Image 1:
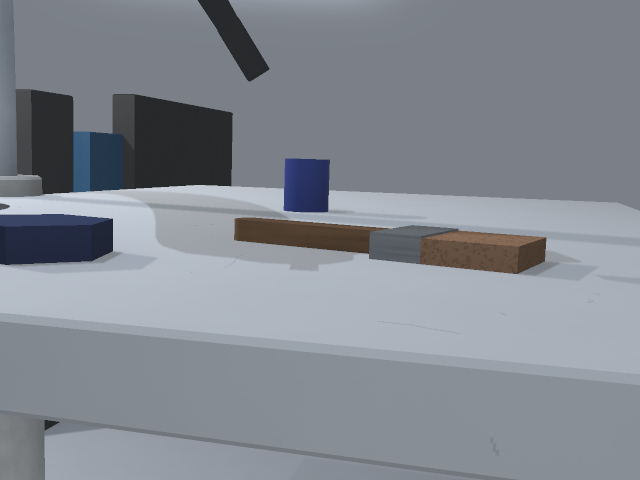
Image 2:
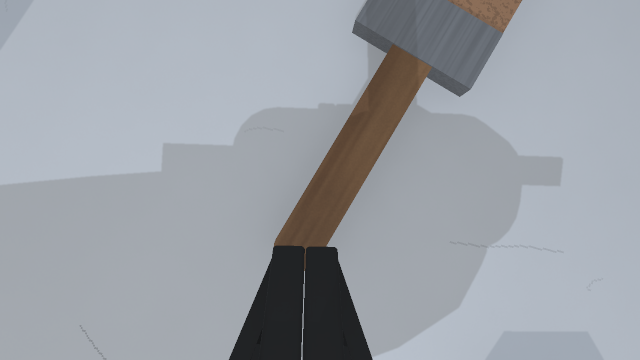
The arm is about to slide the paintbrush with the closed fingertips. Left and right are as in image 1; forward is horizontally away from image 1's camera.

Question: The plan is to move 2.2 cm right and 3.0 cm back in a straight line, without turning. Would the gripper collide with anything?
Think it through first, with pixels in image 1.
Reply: Path of the gripper's tip: [258, 74] to [296, 69]
Height above the table: 9.2 cm to 9.2 cm
Nothing is in the way.
Answer: No
